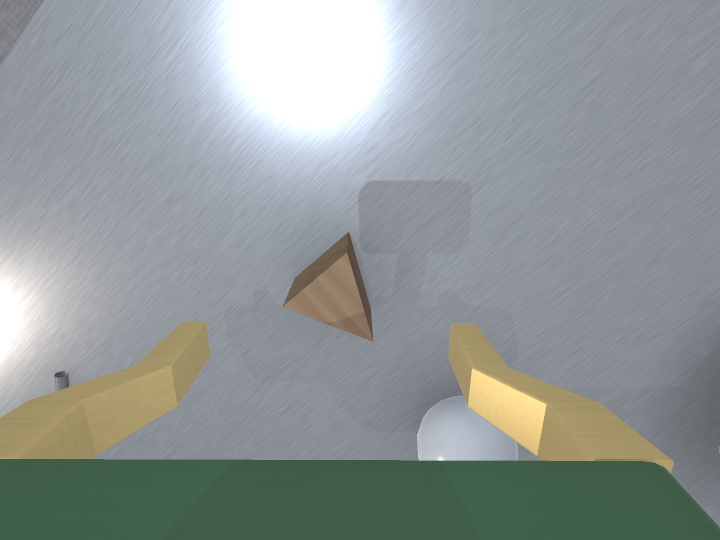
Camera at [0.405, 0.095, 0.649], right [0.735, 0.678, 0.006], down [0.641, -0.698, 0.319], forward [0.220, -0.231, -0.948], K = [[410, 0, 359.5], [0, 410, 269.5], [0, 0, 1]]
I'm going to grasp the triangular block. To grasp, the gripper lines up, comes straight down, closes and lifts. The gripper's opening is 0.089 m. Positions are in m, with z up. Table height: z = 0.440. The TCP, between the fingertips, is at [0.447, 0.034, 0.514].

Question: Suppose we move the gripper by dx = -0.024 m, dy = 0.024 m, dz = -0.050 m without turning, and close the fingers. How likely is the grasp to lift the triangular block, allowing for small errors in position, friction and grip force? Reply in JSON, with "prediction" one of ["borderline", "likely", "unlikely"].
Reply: {"prediction": "unlikely"}

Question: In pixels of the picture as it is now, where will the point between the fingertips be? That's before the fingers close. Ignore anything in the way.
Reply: [330, 222]

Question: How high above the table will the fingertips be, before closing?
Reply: 0.024 m
